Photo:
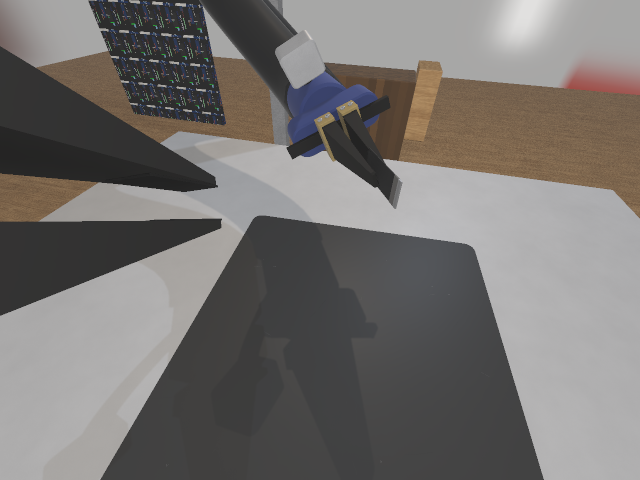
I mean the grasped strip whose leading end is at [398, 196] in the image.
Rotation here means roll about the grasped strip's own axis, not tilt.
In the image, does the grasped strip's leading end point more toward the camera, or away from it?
toward
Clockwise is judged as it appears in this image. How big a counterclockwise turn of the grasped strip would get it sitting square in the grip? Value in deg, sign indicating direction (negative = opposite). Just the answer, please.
23
